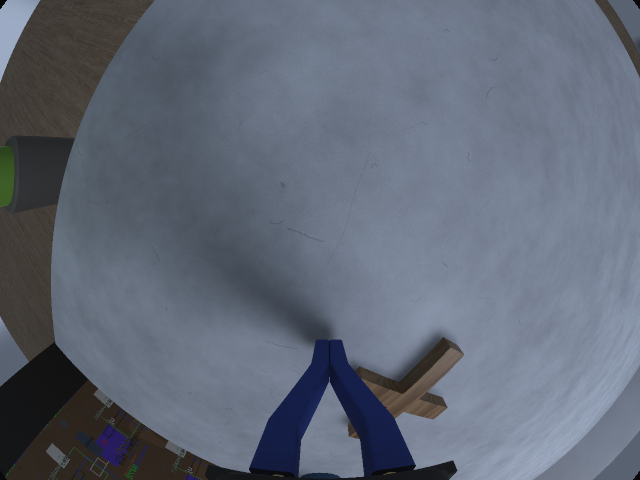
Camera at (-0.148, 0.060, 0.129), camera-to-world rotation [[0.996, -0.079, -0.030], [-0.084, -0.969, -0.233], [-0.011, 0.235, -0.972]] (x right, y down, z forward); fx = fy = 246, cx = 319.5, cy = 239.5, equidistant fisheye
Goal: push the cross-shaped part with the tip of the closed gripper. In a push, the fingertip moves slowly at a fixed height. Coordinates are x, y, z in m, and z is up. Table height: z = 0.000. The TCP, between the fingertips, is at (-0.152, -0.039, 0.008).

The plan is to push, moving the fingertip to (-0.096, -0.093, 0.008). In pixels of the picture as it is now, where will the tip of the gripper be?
(407, 393)

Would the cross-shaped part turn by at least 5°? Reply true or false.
false
